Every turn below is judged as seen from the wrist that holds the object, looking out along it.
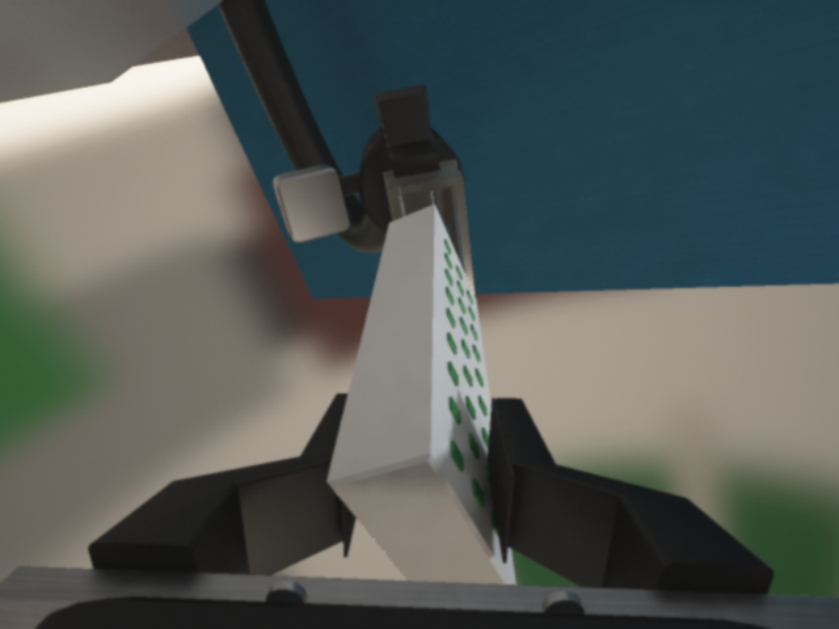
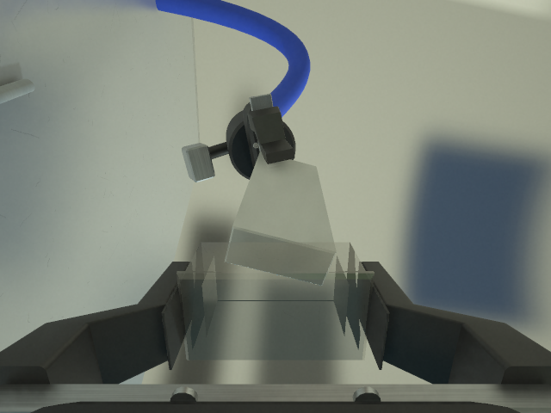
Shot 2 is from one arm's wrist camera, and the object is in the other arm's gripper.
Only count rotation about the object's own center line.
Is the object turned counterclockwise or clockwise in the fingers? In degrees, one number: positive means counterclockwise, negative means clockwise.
+24
